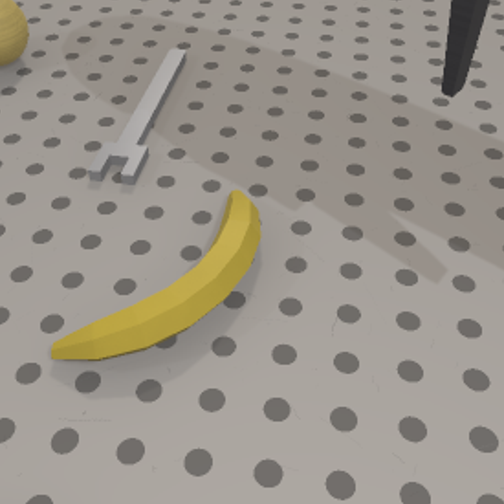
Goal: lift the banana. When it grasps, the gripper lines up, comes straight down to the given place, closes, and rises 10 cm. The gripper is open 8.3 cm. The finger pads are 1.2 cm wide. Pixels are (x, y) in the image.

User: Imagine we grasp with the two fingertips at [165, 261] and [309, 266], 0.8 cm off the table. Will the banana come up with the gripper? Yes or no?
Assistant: Yes
